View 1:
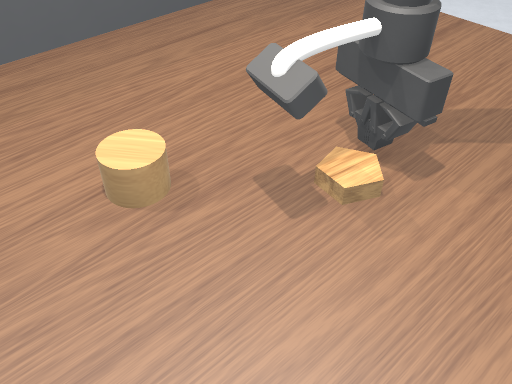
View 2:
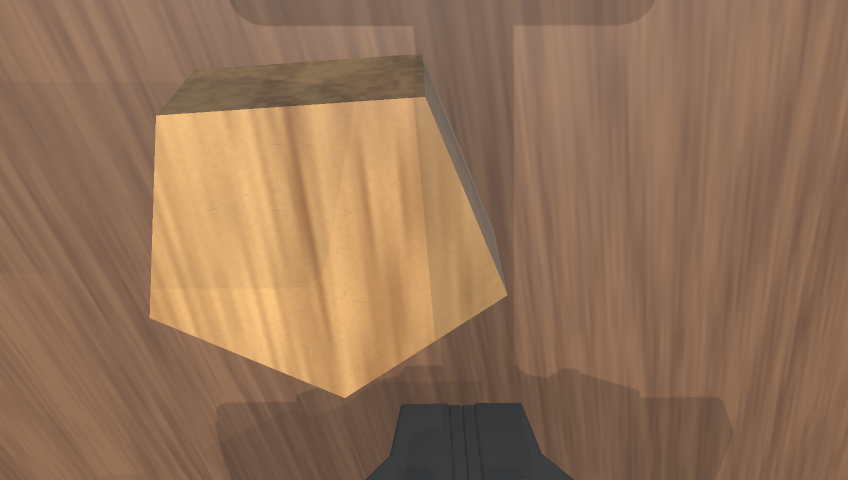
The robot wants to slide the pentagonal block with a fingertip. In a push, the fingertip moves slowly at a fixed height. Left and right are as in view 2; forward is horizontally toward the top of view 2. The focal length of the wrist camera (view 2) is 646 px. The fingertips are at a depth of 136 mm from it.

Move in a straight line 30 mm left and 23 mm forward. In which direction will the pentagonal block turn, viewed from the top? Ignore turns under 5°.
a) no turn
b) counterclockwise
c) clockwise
c

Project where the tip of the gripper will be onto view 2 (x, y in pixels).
(307, 365)

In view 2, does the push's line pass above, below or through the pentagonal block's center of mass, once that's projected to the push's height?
Below it
